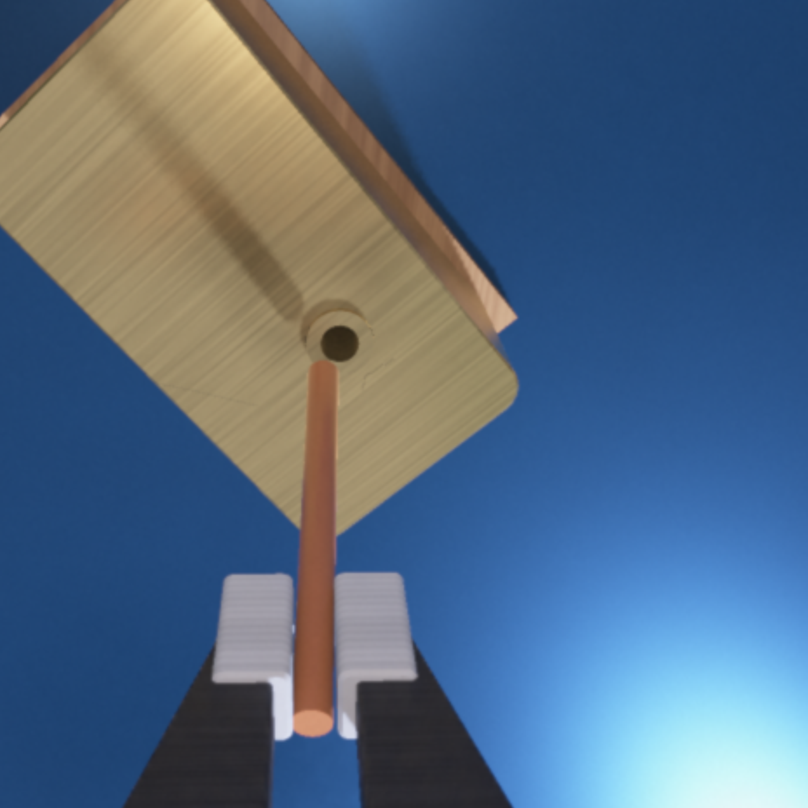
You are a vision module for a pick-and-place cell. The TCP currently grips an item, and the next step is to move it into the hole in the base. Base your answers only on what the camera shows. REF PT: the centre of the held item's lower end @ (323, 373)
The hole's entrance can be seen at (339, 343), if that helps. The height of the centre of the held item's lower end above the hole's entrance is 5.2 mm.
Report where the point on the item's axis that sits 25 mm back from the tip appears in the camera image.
(319, 485)
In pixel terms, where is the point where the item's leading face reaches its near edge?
(322, 360)
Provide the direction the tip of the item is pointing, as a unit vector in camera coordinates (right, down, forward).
[0.02, -0.69, 0.72]
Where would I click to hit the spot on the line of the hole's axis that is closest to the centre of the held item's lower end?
(340, 355)
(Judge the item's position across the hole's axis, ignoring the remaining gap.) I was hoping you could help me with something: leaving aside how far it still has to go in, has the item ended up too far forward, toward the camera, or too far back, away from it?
back
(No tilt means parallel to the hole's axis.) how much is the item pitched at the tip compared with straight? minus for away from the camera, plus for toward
+15°
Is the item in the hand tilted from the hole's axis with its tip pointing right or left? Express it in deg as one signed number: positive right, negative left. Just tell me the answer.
3
